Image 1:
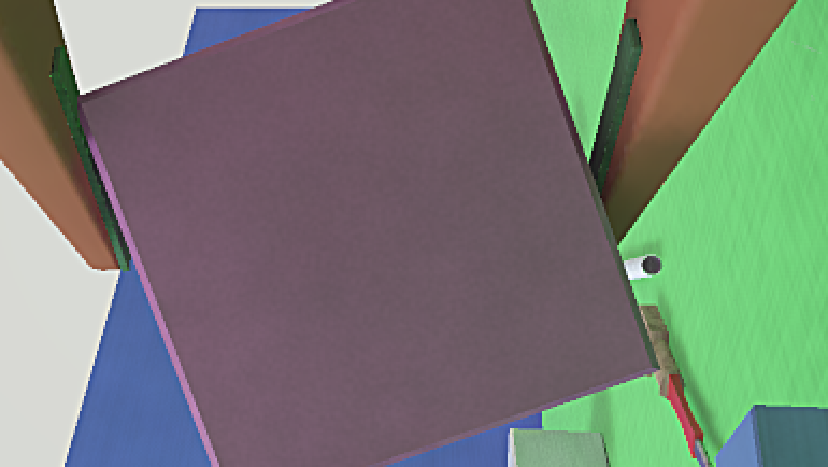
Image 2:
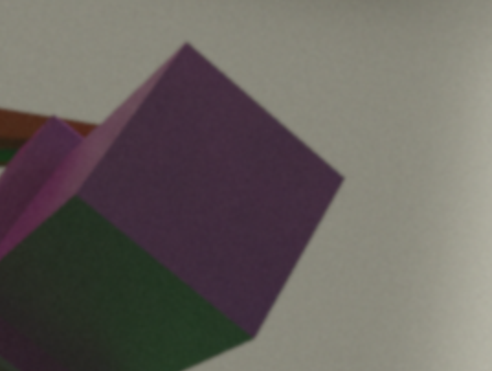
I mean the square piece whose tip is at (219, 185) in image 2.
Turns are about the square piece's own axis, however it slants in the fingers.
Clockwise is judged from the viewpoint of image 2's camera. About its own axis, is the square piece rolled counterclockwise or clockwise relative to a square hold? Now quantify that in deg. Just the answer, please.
clockwise, 17.6°

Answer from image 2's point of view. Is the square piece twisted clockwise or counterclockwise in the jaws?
clockwise

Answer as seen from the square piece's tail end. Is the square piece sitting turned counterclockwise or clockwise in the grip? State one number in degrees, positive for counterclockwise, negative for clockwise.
17.6
